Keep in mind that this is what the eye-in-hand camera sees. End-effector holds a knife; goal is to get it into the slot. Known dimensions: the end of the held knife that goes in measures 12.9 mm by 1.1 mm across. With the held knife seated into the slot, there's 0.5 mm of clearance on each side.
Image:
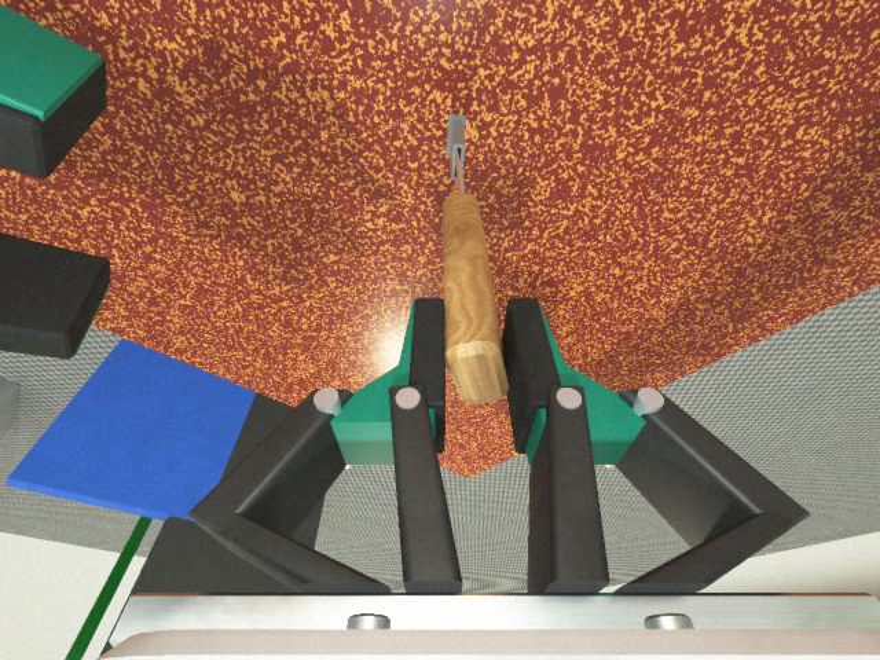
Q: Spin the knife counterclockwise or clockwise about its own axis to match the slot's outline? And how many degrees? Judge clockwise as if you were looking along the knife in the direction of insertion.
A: clockwise, 19 degrees

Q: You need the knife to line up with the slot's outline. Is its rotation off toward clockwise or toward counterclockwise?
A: It's off toward counterclockwise.

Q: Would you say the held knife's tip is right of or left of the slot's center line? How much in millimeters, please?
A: right, 0.6 mm

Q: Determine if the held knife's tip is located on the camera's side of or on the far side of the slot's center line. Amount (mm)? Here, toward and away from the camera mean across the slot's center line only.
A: camera's side, 2.8 mm

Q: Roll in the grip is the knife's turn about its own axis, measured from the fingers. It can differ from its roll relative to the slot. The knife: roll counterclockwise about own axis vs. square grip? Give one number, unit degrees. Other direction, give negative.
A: 16

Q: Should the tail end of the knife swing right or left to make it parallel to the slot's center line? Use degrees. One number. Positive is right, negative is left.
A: 0
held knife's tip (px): (458, 157)
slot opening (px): (457, 162)
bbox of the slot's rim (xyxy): [454, 147, 461, 177]
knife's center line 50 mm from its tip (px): (463, 206)
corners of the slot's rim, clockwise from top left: (457, 147), (461, 148), (458, 177), (454, 176)
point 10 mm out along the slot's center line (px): (458, 171)
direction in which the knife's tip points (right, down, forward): [0.00, -0.70, 0.71]
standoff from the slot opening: 0.4 mm
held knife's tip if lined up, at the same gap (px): (457, 163)
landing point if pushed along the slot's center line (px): (458, 156)
